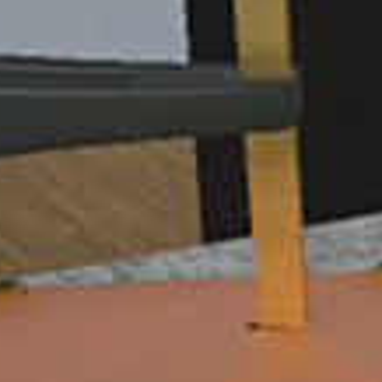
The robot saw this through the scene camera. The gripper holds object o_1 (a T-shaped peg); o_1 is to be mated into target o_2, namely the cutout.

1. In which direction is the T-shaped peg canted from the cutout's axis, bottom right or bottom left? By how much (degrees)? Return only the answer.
1° right
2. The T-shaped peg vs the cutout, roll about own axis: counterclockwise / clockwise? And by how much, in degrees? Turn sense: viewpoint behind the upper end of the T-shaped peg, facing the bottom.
Hard to tell from this view: somewhere between 29° clockwise and 7° counterclockwise. A closer look or another angle would help.
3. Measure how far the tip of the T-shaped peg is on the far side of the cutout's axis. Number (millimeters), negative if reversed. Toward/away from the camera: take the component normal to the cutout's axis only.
-0.5
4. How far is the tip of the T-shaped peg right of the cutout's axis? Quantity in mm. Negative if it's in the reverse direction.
2.2
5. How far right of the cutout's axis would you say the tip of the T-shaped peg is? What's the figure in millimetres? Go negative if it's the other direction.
2.2
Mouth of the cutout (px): (274, 320)
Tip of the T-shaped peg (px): (288, 319)
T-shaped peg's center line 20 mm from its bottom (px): (279, 196)
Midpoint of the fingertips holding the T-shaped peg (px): (297, 95)
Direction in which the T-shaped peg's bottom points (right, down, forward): [0.05, 0.96, 0.28]
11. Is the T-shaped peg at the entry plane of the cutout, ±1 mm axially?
Yes
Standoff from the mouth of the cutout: 0.2 mm
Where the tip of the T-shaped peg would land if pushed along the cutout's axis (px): (288, 320)
